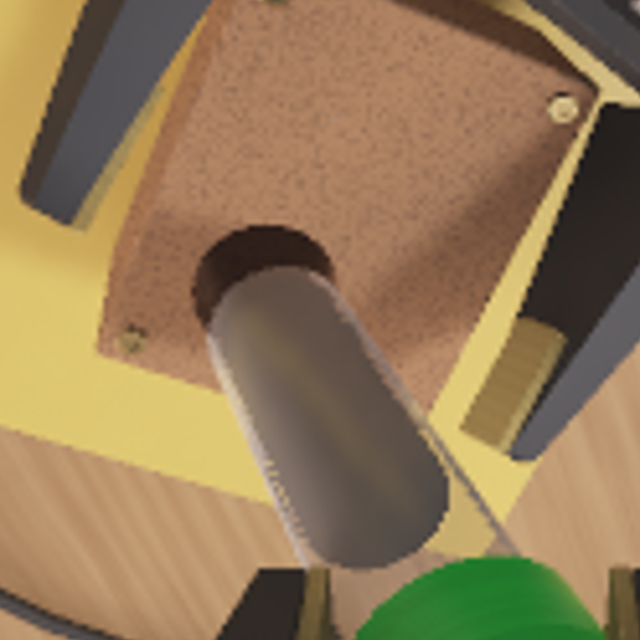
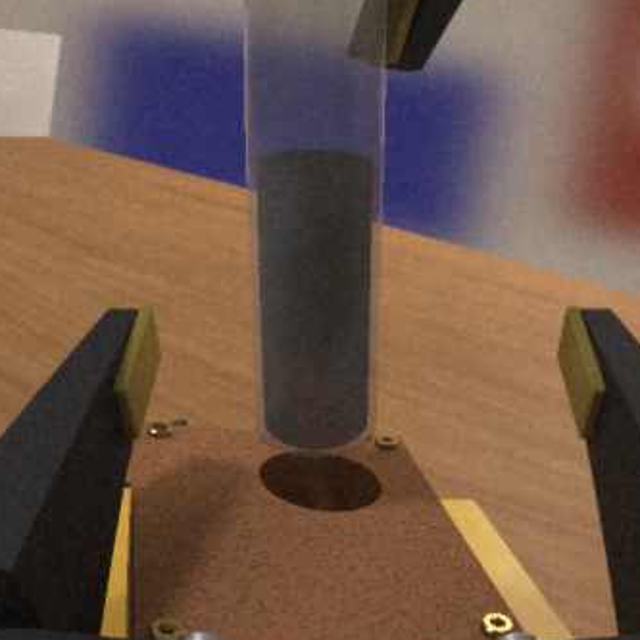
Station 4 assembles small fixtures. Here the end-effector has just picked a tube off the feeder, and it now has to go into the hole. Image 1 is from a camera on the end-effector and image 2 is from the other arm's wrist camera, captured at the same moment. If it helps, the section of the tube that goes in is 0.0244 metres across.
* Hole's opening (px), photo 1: [265, 291]
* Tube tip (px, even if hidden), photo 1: [277, 330]
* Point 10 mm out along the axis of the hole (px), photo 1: [267, 316]
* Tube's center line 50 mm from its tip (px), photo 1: [366, 487]
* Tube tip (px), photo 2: [316, 428]
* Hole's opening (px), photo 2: [320, 479]
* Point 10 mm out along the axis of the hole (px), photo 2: [327, 436]
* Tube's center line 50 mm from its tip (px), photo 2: [314, 186]
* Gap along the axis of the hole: 11 mm
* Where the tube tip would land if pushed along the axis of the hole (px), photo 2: [308, 475]
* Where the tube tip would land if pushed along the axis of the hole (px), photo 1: [274, 302]

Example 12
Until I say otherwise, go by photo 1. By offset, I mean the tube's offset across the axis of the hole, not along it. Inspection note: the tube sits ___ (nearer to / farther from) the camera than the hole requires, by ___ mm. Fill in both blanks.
Farther from, 2 mm

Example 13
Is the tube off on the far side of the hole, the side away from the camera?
Yes

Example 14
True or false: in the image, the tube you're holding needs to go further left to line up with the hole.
True

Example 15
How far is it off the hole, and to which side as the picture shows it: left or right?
1 mm to the right

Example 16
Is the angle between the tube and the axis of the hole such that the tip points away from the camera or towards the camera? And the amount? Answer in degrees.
0°

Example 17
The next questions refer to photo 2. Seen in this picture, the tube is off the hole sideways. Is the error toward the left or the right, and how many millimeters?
Toward the left, 3 mm

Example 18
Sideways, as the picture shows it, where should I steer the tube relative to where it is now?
Further right
